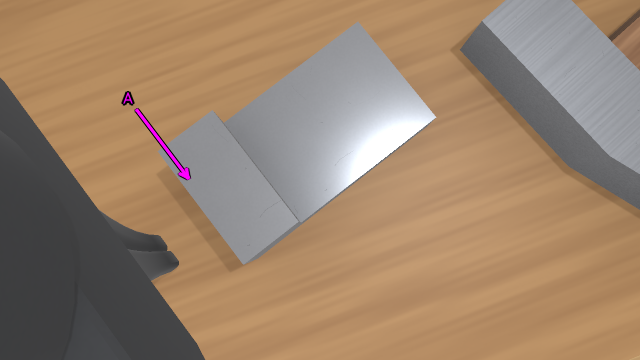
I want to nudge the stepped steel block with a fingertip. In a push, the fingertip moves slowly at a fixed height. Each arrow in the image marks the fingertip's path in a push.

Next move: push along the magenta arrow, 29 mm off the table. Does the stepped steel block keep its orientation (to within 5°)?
No.
